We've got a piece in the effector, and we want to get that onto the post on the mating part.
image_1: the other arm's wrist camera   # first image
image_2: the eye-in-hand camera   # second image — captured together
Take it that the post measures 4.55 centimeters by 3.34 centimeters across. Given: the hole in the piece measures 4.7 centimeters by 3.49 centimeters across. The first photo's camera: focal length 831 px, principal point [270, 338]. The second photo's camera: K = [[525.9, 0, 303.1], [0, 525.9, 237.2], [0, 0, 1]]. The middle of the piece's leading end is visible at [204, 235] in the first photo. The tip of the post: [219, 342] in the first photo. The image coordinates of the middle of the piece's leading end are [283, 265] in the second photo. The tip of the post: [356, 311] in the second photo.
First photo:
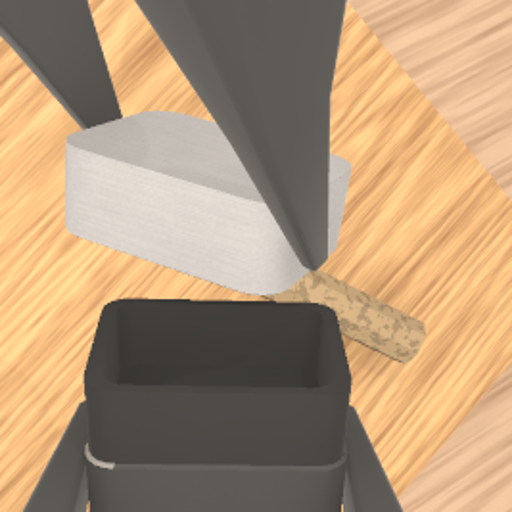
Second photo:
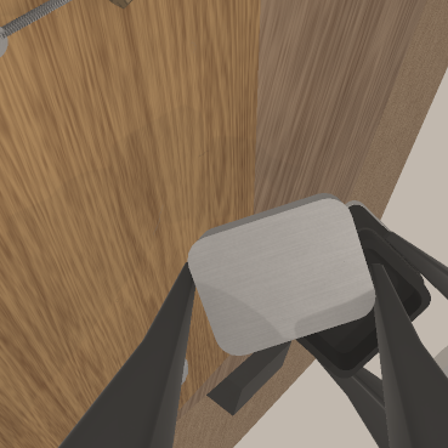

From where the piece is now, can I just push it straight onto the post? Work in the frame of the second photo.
No. Tilt the piece's tail end 3° left and 3° farther from the camera, pivoting on its leading end. Twist it 28° counterclockwise, as seen from its tail end. Move the piece 25 mm right and 19 mm farther from the camera. Then push it straight on.
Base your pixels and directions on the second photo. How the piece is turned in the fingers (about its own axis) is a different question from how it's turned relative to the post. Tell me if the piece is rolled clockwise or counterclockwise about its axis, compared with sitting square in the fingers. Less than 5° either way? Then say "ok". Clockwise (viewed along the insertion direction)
Counterclockwise
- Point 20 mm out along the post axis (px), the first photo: [221, 240]
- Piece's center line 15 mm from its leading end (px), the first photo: [211, 166]
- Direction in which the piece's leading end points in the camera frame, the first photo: [-0.13, 0.86, 0.49]
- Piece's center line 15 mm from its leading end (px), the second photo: [282, 276]
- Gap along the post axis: 8 mm
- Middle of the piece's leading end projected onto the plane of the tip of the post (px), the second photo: [284, 258]
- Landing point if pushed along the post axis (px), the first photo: [204, 269]
